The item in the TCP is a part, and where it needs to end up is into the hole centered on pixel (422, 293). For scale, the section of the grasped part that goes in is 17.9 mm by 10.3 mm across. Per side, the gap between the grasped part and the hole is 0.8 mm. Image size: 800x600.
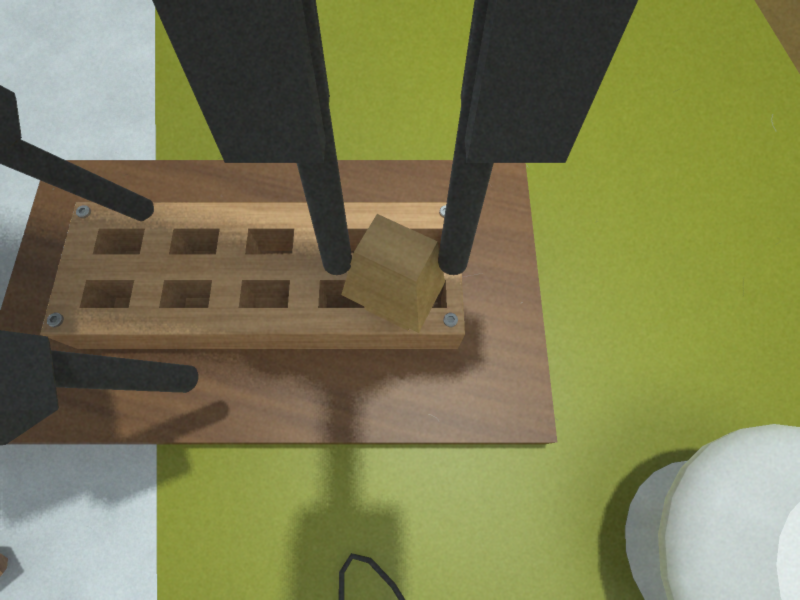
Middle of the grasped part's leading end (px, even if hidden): (392, 309)
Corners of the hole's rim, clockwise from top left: (397, 279), (445, 279), (446, 307), (397, 307)
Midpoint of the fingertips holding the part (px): (395, 264)
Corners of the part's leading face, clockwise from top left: (378, 288), (418, 308), (407, 330), (366, 310)
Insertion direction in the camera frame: [0.00, 0.35, 0.94]
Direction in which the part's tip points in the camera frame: [-0.02, 0.35, 0.94]
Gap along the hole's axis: 9.9 mm
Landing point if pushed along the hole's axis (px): (392, 317)
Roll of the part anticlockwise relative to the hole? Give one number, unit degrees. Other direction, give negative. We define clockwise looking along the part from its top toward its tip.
-27
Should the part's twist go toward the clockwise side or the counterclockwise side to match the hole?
counterclockwise
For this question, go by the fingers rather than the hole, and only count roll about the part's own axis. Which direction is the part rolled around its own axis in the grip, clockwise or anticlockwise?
Clockwise
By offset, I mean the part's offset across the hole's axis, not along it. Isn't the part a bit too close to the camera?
Yes
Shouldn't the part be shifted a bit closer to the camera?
No
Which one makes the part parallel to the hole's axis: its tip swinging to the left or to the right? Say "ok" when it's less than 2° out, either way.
ok
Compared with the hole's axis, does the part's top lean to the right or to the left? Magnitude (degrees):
Right, 1°
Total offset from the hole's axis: 15.3 mm
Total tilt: 1°
